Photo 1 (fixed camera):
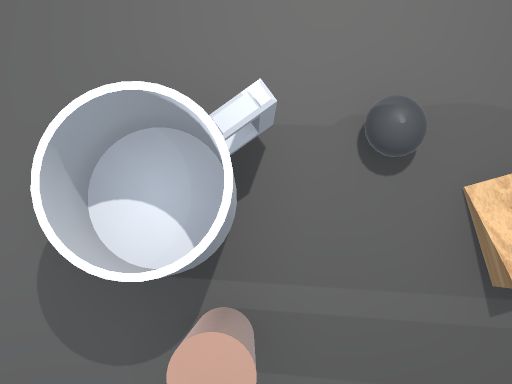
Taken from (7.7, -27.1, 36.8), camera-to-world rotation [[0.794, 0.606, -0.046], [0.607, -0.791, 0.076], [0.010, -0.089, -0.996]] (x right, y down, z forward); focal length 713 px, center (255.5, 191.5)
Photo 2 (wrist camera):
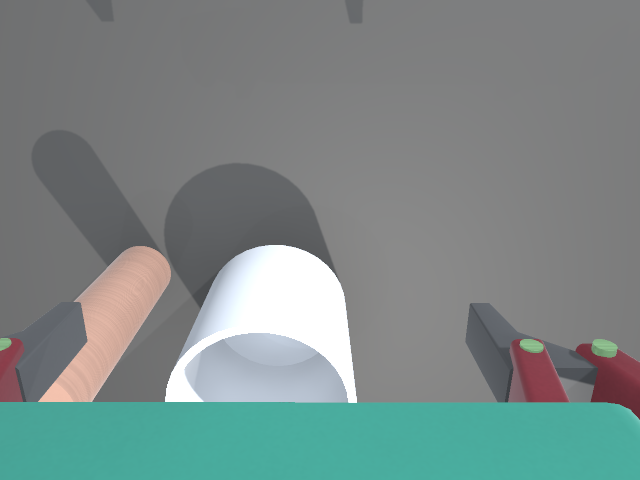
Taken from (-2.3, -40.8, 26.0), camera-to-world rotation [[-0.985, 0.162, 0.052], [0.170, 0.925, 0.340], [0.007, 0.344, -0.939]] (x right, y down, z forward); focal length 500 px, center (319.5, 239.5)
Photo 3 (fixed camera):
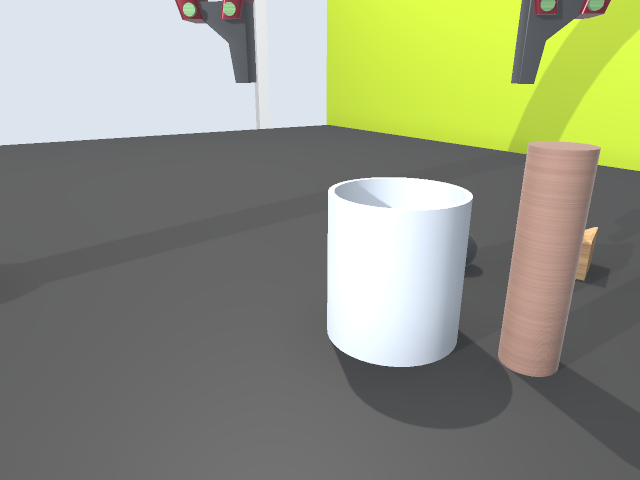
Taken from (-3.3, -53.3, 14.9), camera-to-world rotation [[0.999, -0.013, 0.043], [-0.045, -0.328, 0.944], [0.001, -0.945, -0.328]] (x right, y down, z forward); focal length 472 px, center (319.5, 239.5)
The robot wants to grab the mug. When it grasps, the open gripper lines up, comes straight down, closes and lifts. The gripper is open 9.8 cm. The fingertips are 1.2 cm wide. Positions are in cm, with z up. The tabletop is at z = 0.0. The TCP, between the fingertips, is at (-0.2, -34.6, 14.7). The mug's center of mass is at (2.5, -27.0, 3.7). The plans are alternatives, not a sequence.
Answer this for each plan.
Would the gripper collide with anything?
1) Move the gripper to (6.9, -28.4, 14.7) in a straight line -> No
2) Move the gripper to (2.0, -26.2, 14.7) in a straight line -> No
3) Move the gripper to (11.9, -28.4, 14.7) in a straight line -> No
